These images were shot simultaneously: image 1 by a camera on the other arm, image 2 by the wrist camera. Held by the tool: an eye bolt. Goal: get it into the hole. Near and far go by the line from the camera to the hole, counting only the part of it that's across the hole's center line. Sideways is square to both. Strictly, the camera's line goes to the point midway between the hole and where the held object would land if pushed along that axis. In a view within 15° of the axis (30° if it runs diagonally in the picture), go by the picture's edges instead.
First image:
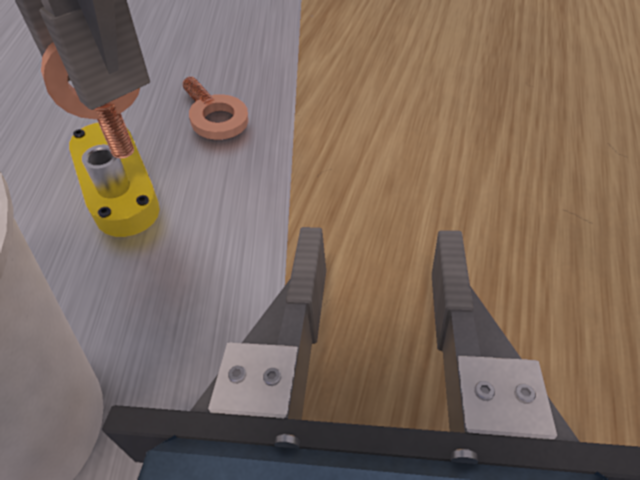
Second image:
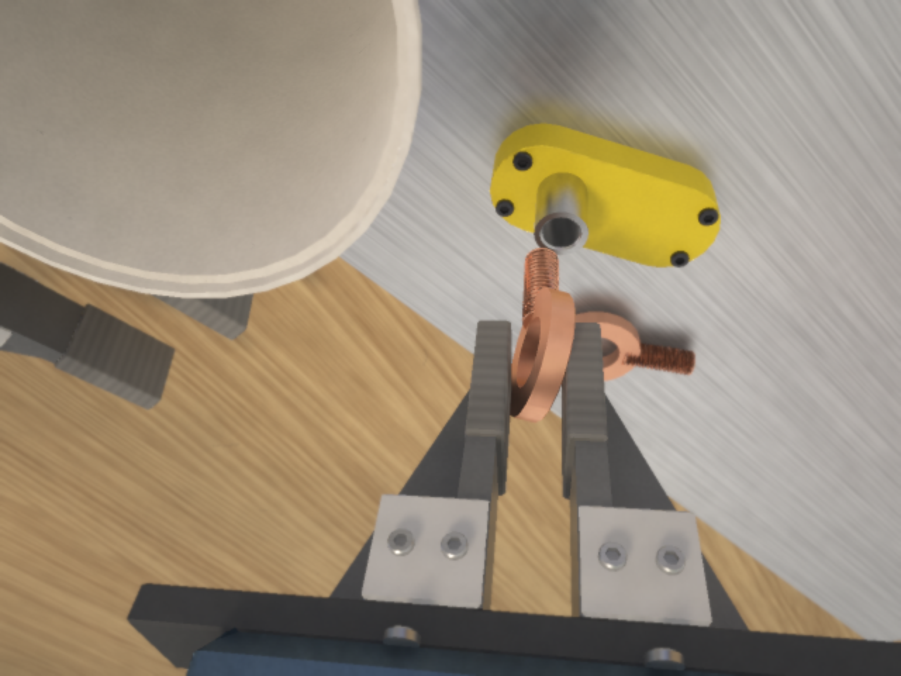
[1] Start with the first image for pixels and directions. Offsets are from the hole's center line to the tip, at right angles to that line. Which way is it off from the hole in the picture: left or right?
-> Right
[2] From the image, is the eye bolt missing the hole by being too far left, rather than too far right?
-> No
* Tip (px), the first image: (123, 151)
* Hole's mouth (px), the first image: (99, 156)
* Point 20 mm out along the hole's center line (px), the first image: (79, 110)
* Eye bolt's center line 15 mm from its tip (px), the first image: (109, 117)
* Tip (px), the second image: (541, 260)
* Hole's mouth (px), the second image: (560, 234)
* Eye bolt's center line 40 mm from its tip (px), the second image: (538, 393)
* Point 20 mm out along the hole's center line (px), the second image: (559, 294)
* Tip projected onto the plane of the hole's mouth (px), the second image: (541, 258)
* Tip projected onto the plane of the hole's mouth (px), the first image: (123, 152)
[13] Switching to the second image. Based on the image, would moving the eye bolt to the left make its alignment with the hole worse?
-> Yes
